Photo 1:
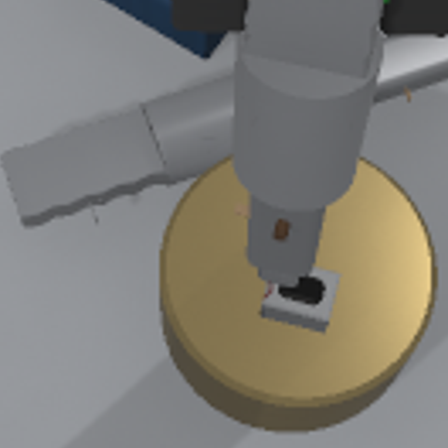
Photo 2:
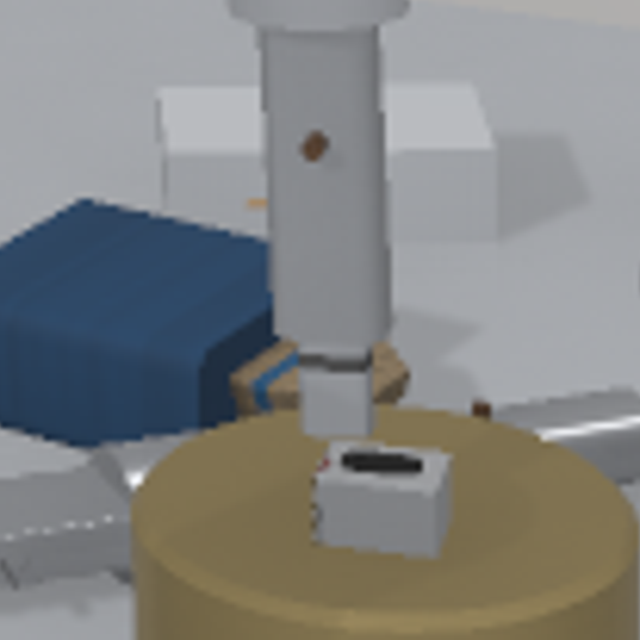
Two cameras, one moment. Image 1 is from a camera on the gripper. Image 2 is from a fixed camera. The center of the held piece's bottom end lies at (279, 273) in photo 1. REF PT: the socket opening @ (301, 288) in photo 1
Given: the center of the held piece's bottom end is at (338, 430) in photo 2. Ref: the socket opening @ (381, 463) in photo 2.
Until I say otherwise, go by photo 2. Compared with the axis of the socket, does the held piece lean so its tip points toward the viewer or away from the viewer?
toward
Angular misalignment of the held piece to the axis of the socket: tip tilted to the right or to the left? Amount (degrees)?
right, 1.8 degrees
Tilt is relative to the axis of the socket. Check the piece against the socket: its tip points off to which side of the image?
Right
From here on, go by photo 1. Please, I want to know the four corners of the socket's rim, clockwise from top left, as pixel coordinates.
(284, 271), (324, 281), (319, 305), (278, 294)
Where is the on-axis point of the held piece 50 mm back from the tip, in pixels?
(298, 125)
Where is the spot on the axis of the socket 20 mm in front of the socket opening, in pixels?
(314, 245)
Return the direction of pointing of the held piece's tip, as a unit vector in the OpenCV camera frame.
[-0.02, 0.35, 0.94]
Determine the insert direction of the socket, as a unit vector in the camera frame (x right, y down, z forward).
[-0.05, 0.31, 0.95]
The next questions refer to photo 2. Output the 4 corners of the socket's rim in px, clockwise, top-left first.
(349, 450), (422, 458), (415, 476), (341, 468)
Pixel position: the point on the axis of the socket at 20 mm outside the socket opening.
(379, 256)
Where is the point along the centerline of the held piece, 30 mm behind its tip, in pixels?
(323, 114)
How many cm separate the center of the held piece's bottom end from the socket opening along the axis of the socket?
0.2 cm
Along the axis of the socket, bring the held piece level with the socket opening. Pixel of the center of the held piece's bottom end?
(339, 455)
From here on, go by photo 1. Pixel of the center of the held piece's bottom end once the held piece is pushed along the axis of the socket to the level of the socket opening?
(278, 278)
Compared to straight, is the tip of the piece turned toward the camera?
Yes
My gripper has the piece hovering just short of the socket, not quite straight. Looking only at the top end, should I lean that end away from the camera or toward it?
Toward the camera.
